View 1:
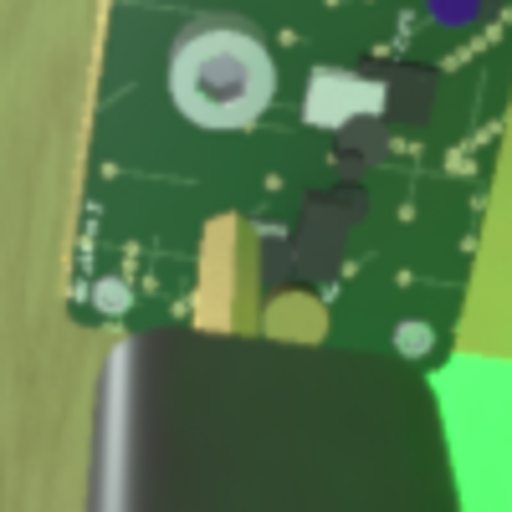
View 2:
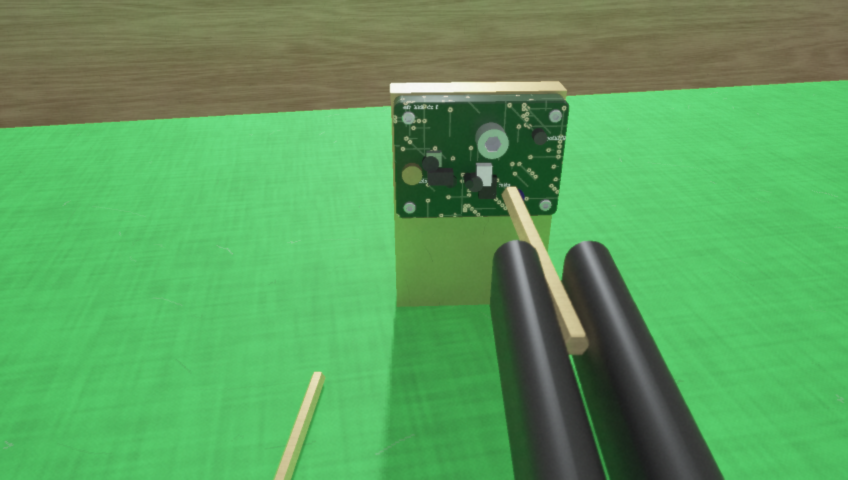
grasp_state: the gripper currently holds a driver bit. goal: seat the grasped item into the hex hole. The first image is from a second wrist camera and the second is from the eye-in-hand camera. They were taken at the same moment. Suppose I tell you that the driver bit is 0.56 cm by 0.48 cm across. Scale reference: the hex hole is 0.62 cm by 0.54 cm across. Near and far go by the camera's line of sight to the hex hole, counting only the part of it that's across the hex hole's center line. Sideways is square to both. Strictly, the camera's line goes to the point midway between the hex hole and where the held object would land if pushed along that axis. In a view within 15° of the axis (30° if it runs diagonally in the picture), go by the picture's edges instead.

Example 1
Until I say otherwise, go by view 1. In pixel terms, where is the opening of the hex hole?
(222, 80)

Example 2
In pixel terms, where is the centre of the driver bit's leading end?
(230, 238)

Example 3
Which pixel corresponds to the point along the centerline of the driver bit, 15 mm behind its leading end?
(227, 307)

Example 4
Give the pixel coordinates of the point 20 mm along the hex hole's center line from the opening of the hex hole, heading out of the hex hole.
(226, 142)

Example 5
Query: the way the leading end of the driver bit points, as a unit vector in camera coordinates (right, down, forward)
[0.02, -0.42, 0.91]

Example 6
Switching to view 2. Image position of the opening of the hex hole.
(493, 144)

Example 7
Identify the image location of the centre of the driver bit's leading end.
(510, 194)

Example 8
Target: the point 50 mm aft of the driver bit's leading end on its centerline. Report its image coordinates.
(547, 278)

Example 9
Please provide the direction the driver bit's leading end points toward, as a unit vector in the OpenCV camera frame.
[-0.04, -0.46, 0.89]

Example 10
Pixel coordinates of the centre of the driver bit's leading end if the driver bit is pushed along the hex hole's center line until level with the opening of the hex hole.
(490, 144)

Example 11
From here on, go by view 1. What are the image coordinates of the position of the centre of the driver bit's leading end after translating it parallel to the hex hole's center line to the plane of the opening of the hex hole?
(221, 87)

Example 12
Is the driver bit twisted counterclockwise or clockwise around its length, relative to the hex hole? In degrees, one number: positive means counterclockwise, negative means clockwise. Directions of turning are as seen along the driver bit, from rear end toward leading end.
0

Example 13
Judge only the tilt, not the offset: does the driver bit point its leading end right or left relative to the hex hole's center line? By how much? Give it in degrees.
right, 2 degrees

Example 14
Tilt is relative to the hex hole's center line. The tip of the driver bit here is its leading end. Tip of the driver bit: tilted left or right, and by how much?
Right by 2°

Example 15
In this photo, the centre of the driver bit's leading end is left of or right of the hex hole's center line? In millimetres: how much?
left, 0.1 mm

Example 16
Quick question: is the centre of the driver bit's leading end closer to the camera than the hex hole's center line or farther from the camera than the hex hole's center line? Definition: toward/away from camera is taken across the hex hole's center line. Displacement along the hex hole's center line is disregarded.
farther

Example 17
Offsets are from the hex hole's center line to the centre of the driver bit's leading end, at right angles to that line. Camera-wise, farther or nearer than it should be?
Farther
